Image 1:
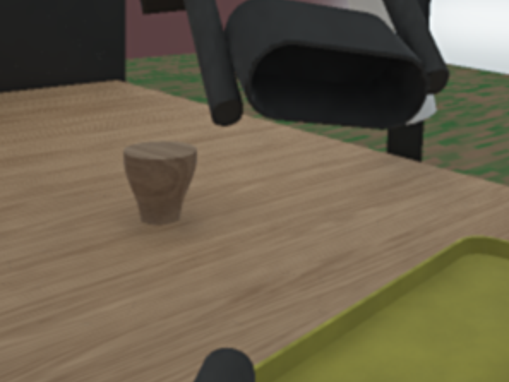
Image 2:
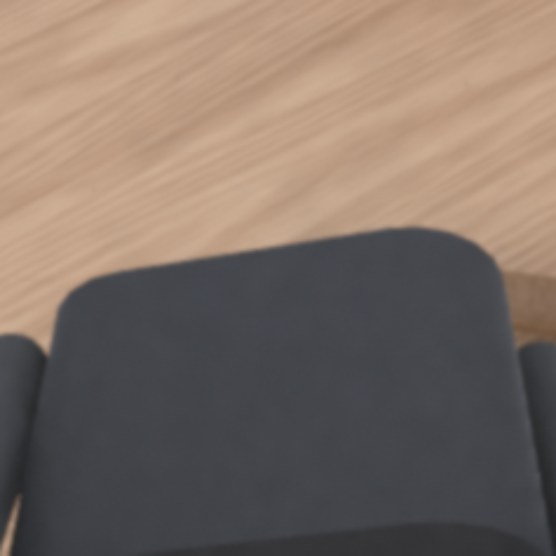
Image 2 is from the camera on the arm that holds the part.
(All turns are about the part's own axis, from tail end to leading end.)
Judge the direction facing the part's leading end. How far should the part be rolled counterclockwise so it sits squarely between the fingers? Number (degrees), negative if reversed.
15
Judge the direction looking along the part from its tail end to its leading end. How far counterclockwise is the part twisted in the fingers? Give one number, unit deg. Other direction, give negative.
15
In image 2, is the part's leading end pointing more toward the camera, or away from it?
away
